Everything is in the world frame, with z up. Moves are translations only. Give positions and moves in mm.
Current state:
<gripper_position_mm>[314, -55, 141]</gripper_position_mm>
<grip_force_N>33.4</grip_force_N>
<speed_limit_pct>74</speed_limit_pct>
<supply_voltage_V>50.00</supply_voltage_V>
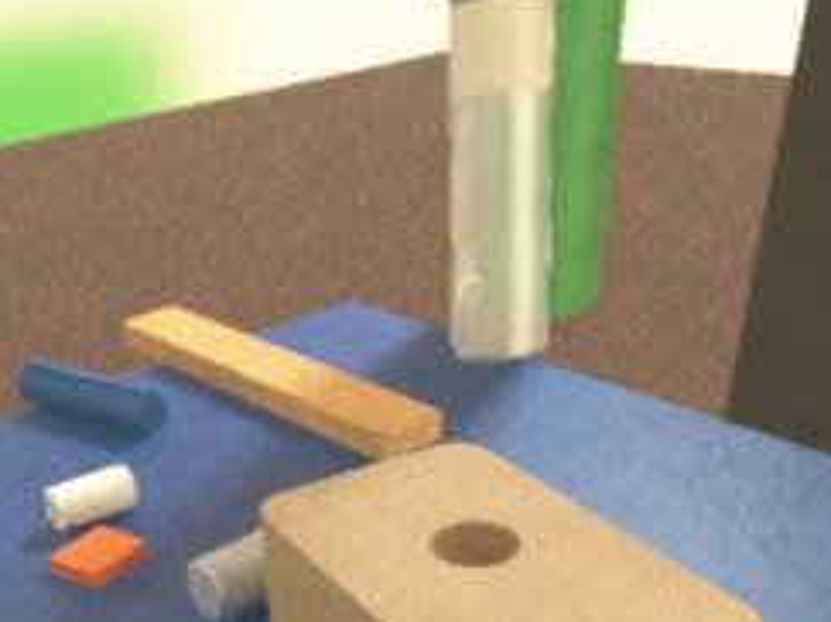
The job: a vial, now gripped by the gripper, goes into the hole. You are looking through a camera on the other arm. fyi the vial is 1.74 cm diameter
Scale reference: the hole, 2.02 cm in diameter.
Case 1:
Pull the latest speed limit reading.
74%
